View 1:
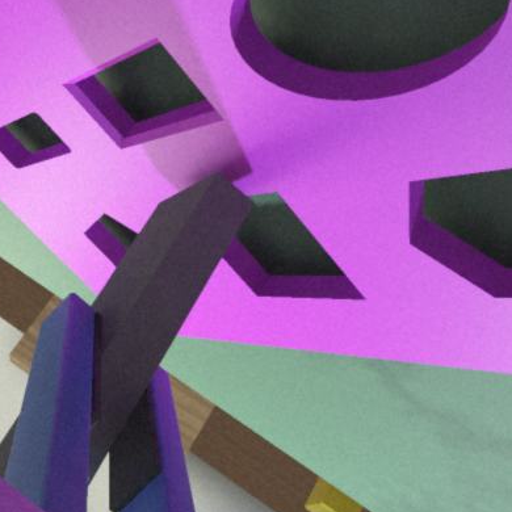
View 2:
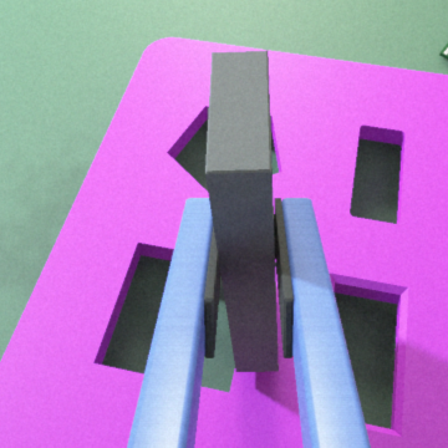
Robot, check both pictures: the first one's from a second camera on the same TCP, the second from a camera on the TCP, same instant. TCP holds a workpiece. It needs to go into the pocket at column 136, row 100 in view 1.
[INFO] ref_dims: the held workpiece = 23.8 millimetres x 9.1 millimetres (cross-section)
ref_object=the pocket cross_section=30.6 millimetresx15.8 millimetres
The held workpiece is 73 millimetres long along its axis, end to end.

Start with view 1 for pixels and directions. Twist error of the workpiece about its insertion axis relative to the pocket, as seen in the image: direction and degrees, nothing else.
counterclockwise 12°

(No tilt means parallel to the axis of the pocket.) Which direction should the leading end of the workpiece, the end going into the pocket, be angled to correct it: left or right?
right

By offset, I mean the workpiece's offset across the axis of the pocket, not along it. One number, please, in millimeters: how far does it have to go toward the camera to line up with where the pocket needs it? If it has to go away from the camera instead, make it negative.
+10 mm

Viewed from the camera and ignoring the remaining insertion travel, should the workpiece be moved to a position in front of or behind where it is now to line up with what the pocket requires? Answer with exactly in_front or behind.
in_front

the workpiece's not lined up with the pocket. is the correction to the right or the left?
to the left

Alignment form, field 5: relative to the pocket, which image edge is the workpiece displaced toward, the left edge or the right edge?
Right edge
